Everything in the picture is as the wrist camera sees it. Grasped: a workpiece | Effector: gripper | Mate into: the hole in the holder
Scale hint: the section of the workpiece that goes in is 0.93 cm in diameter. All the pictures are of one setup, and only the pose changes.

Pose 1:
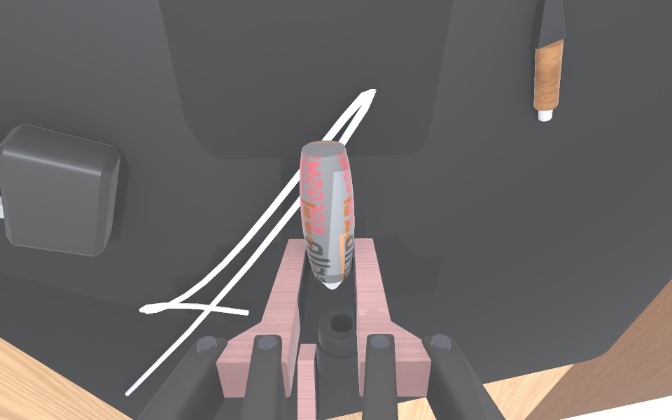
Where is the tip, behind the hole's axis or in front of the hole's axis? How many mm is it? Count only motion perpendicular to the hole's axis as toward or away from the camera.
2.0 mm in front
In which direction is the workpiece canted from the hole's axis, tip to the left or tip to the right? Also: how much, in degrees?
1.3 degrees right
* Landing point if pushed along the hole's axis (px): (333, 326)
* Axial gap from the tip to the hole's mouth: 21.9 mm

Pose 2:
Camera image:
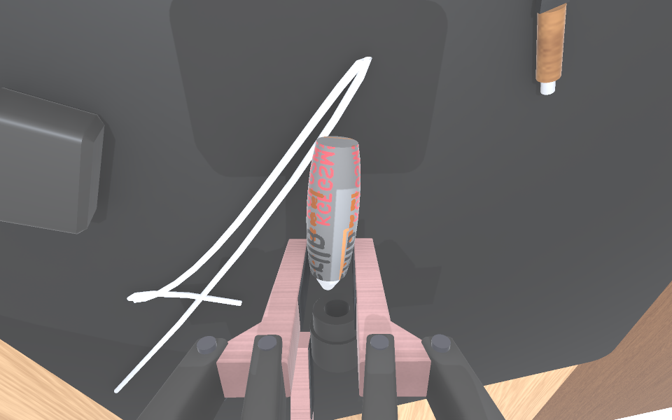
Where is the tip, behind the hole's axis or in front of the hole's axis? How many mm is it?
1.1 mm in front
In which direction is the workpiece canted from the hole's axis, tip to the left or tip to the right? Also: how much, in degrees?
5.0 degrees left
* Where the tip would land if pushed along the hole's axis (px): (328, 310)
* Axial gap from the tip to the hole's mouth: 11.7 mm

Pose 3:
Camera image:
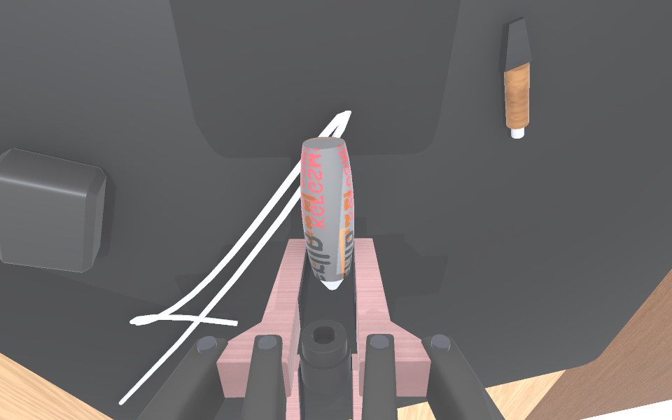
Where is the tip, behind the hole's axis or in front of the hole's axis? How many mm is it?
4.7 mm in front
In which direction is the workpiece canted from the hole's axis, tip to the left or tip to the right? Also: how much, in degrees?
0.8 degrees right
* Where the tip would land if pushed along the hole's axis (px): (334, 342)
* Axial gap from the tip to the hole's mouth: 29.8 mm

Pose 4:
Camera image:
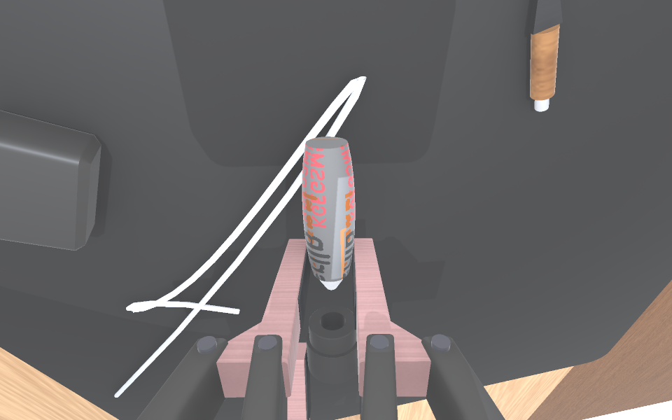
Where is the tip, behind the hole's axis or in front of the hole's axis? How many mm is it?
0.0 mm
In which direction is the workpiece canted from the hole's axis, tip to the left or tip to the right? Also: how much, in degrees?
0.0 degrees
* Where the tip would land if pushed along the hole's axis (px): (332, 320)
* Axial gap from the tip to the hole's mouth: 17.6 mm

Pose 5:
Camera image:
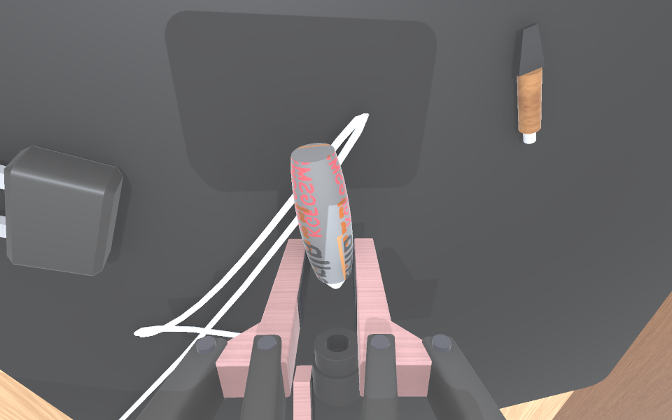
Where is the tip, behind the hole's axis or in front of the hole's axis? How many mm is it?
0.0 mm
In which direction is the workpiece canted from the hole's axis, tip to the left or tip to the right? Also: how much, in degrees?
6.1 degrees right
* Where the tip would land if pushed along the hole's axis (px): (337, 343)
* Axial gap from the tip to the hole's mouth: 29.4 mm

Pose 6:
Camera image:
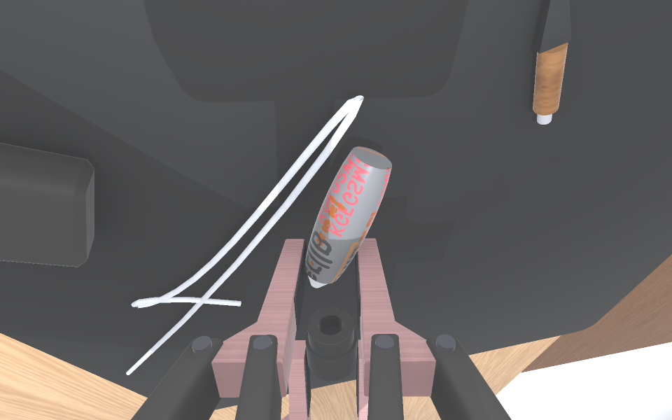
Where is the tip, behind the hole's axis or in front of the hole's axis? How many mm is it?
0.6 mm behind
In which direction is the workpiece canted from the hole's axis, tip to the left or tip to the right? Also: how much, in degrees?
21.0 degrees left
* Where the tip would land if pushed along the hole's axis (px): (318, 324)
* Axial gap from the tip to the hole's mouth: 24.4 mm
